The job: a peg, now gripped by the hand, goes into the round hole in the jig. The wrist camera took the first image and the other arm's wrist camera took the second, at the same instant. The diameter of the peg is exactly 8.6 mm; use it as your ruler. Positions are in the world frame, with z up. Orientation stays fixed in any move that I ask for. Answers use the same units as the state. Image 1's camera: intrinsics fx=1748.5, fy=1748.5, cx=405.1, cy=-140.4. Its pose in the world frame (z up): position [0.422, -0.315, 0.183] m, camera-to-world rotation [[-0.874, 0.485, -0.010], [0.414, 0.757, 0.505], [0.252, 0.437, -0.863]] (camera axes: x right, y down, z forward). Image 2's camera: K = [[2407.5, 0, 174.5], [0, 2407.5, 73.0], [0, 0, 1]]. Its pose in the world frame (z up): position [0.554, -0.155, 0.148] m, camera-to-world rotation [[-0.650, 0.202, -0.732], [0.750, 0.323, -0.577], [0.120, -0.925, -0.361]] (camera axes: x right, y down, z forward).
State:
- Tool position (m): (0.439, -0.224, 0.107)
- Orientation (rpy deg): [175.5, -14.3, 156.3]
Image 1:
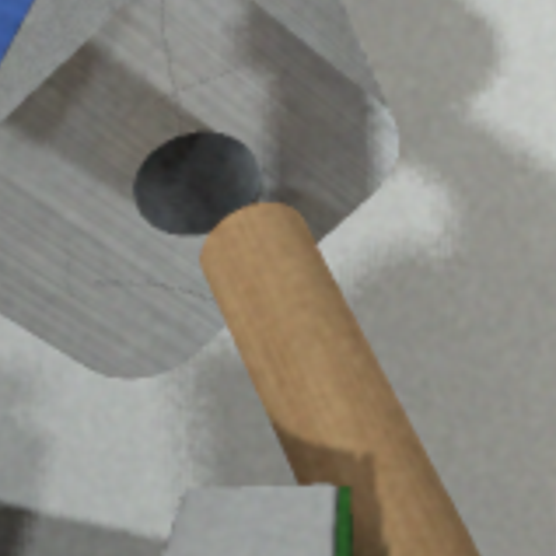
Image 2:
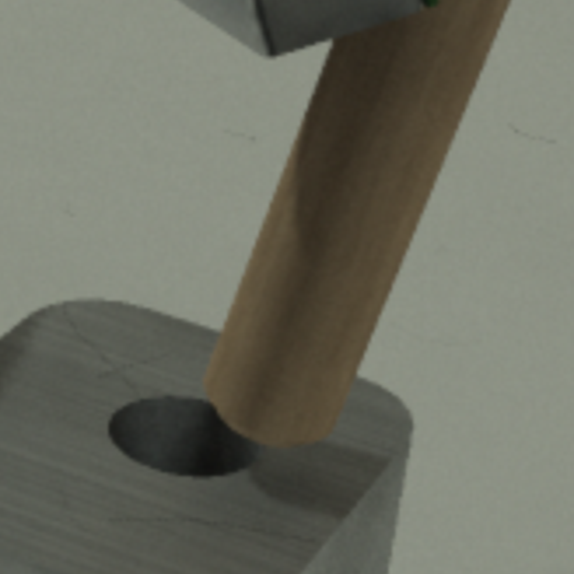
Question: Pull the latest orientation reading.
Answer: [175.5, -14.3, 156.3]

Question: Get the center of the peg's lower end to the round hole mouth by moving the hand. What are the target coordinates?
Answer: (0.441, -0.228, 0.104)
